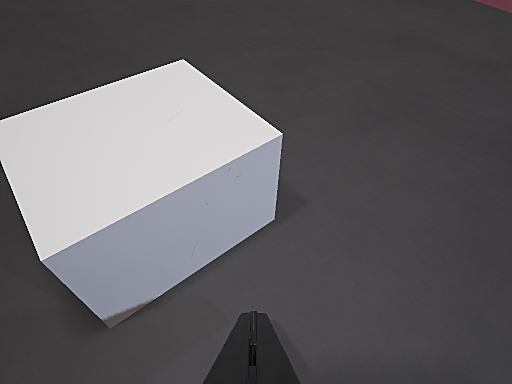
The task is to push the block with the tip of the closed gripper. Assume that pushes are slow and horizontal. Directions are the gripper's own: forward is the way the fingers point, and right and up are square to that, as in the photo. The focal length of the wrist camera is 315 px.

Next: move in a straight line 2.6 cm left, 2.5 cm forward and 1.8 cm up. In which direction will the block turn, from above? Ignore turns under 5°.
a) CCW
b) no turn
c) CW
b
